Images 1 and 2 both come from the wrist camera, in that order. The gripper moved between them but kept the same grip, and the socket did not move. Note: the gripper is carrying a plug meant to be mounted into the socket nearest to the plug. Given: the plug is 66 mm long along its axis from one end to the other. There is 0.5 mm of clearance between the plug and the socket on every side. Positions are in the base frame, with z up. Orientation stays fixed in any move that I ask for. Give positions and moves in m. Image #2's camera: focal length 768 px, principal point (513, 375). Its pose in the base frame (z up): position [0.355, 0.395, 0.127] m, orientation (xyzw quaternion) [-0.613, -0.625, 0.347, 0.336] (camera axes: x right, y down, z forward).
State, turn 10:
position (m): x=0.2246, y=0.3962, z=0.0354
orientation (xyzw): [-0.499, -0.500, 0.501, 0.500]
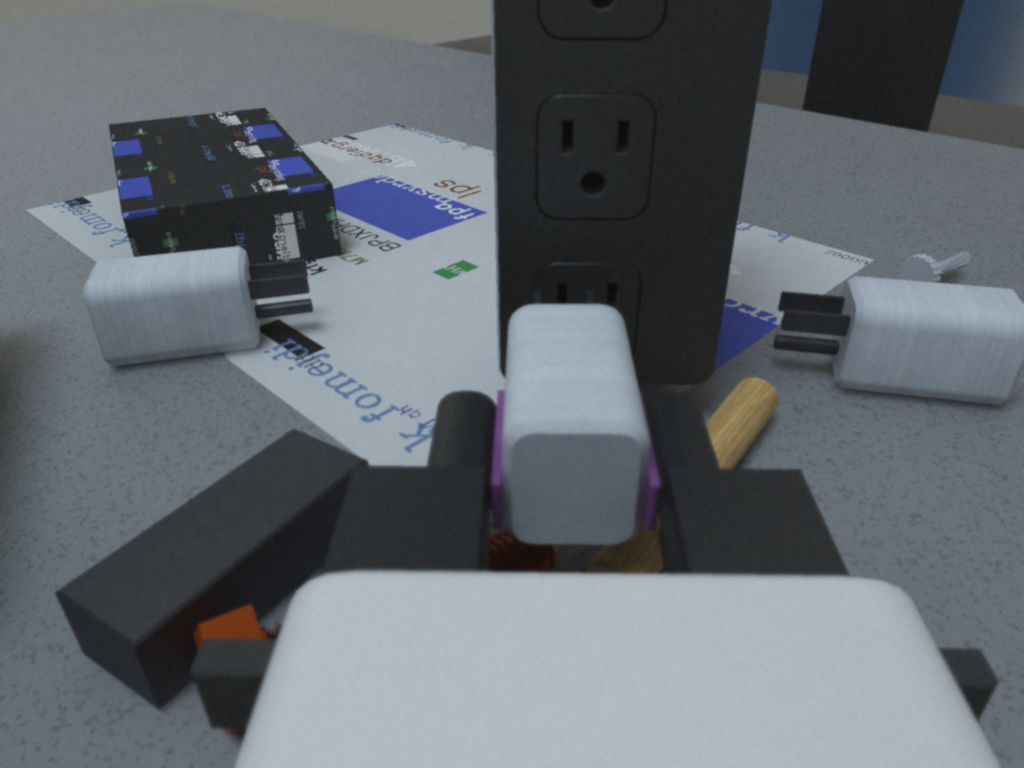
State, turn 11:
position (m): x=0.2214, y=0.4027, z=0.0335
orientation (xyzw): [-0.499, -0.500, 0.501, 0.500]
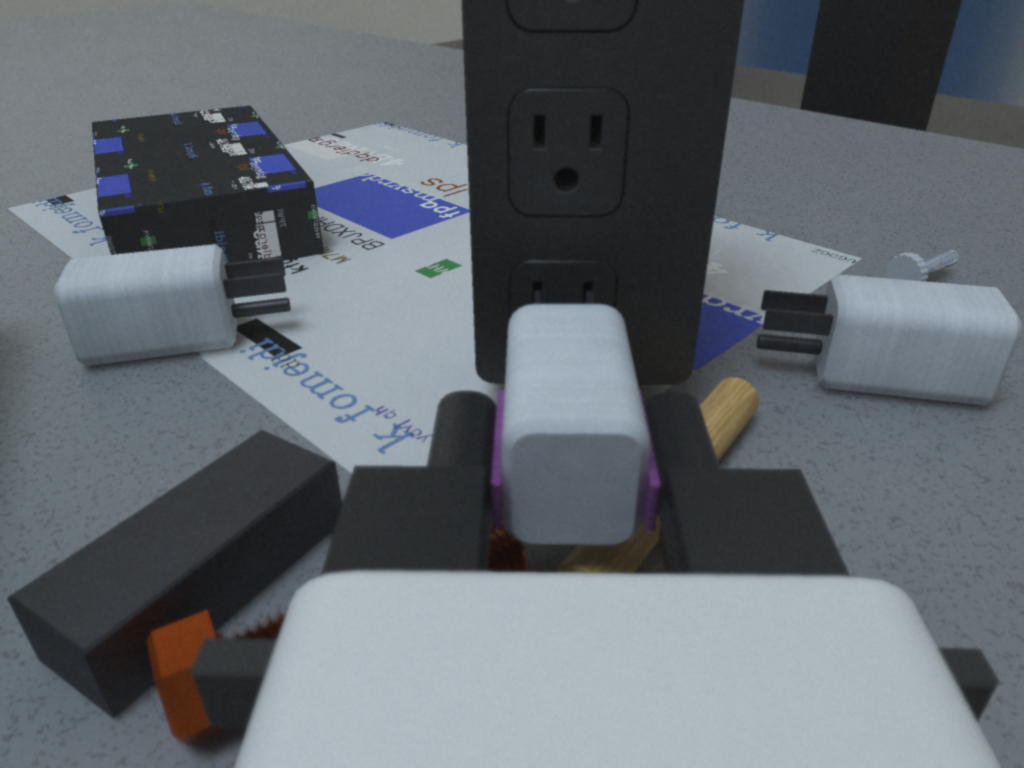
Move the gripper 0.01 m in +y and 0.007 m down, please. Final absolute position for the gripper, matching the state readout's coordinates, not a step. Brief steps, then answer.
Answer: Now at x=0.2214, y=0.4027, z=0.0335
Move by x=0.0000, y=0.0100, z=-0.0070
x: 0.2214 + 0.0000 = 0.2214
y: 0.4027 + 0.0100 = 0.4127
z: 0.0335 - 0.0070 = 0.0265
=> x=0.2214, y=0.4127, z=0.0265
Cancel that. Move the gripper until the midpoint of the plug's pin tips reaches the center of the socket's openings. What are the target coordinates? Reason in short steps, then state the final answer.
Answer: Now at x=0.2214, y=0.4027, z=0.0335
Move by x=-0.0034, y=0.0000, z=0.0000
x: 0.2214 - 0.0034 = 0.2180
y: 0.4027 + 0.0000 = 0.4027
z: 0.0335 + 0.0000 = 0.0335
=> x=0.2180, y=0.4027, z=0.0335
